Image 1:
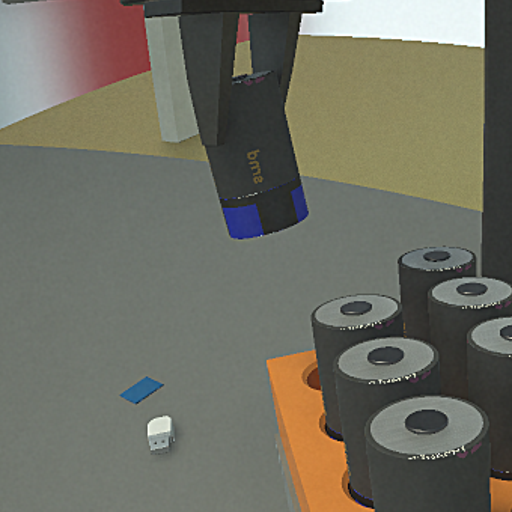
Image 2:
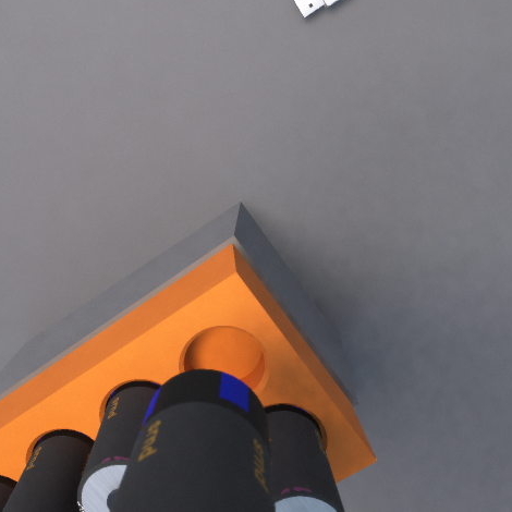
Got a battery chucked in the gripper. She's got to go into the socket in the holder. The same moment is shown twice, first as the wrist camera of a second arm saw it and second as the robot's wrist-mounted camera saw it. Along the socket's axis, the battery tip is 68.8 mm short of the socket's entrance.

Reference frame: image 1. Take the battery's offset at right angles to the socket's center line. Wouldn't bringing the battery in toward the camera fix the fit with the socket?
Yes
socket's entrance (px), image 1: (345, 370)
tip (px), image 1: (269, 224)
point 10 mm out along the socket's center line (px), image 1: (342, 350)
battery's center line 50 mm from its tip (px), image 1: (239, 107)
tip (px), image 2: (206, 425)
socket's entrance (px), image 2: (224, 367)
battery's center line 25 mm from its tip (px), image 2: (197, 490)
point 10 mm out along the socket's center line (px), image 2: (224, 380)
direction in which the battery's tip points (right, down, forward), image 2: [0.12, -0.14, 0.98]
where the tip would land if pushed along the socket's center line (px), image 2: (209, 315)
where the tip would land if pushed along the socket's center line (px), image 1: (291, 373)
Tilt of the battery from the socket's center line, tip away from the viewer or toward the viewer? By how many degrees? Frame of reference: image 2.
away, 5.5 deg
